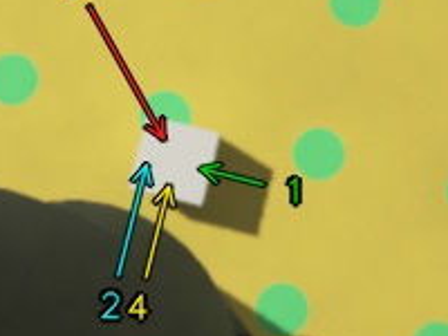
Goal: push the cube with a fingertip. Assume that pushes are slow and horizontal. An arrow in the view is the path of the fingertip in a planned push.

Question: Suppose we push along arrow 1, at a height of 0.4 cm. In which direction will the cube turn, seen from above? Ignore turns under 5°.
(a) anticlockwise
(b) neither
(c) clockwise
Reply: b
